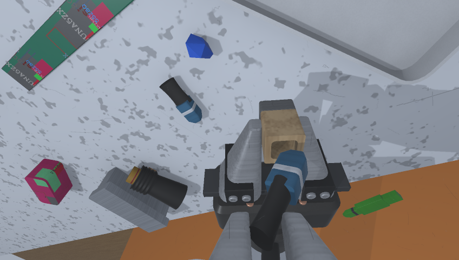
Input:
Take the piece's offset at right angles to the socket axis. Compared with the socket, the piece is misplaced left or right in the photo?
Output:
Right
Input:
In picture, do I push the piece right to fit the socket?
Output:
No
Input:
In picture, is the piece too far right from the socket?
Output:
Yes
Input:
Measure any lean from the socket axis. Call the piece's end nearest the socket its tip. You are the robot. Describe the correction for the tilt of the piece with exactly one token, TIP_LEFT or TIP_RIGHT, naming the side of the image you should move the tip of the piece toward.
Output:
TIP_LEFT
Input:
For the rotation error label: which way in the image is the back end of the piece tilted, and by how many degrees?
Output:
Left, 28°
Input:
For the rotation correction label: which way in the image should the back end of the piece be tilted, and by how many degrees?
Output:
Right, 28°
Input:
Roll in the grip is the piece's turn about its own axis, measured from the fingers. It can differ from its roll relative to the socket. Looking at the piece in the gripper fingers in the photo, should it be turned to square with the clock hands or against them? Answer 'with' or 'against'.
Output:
with
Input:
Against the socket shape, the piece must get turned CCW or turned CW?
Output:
CW
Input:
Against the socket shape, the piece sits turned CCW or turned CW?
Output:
CCW
